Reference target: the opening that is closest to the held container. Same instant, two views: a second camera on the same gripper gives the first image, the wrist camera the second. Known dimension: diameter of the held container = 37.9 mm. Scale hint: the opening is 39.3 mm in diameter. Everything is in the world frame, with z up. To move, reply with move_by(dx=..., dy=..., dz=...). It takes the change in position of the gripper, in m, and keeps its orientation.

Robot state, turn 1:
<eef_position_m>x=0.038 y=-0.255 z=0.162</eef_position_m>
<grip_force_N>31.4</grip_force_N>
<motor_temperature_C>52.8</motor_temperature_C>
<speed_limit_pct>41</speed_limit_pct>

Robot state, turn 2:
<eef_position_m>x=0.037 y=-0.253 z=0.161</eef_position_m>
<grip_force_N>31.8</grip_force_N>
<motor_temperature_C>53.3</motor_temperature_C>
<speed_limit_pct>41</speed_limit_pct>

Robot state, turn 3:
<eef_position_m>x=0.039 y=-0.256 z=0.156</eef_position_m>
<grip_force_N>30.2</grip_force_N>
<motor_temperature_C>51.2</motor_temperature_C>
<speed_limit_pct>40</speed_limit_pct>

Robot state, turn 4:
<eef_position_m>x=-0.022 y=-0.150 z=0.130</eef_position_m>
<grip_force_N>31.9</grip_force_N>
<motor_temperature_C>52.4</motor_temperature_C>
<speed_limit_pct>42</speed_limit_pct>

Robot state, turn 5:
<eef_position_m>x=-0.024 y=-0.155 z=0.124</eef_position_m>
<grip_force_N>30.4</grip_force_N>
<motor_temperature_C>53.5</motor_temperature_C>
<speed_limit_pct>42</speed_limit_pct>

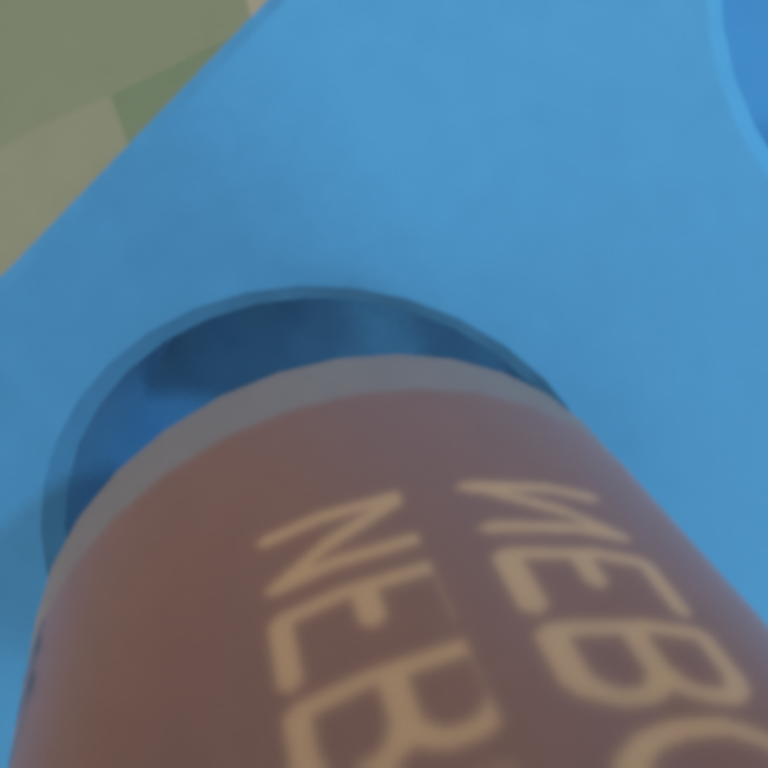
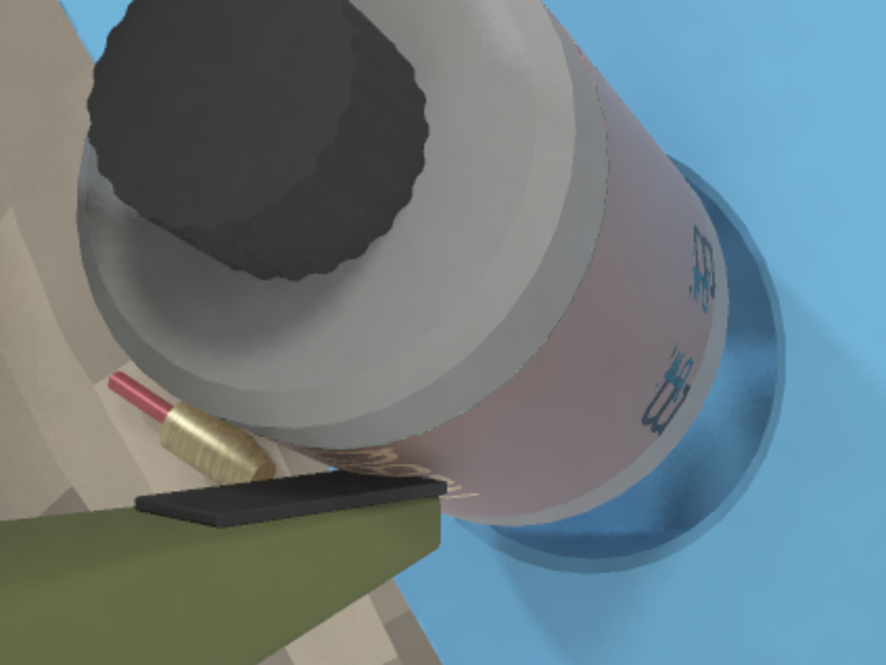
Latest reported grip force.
30.4 N

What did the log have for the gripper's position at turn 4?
x=-0.022 y=-0.150 z=0.130
